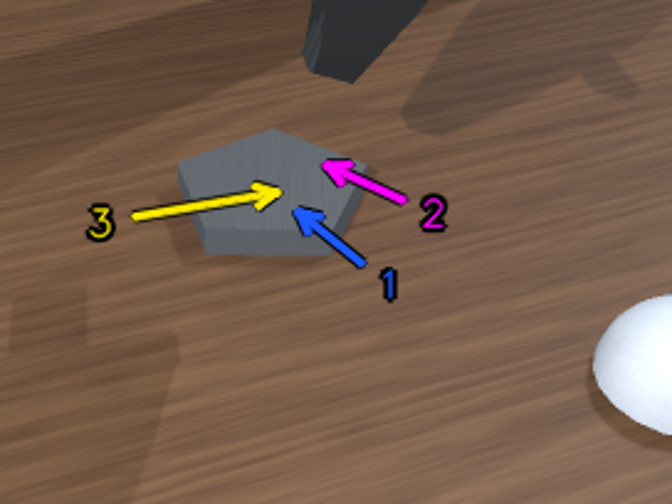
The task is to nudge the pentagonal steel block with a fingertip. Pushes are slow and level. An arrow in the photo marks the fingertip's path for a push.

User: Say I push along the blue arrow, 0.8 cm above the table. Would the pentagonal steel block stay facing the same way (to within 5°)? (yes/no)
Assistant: yes

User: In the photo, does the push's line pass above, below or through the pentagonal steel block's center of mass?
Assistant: Through it
